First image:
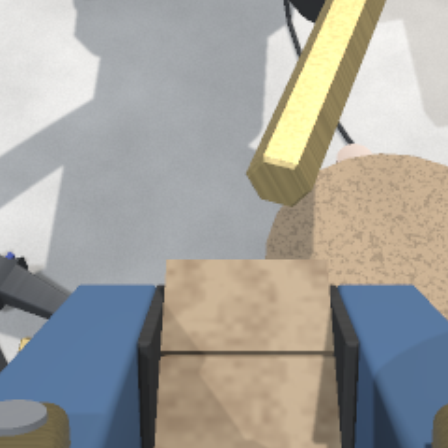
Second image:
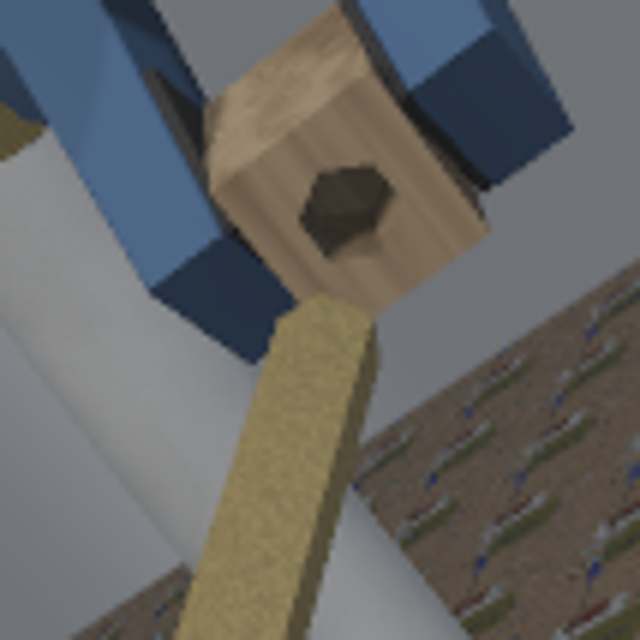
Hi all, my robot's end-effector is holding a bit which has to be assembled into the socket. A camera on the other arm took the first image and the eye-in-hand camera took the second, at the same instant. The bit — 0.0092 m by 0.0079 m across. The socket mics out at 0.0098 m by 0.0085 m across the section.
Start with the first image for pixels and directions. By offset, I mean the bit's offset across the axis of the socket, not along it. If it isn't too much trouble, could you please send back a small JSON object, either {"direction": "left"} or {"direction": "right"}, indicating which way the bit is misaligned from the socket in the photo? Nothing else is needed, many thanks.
{"direction": "right"}

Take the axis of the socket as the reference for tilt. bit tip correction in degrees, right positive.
18
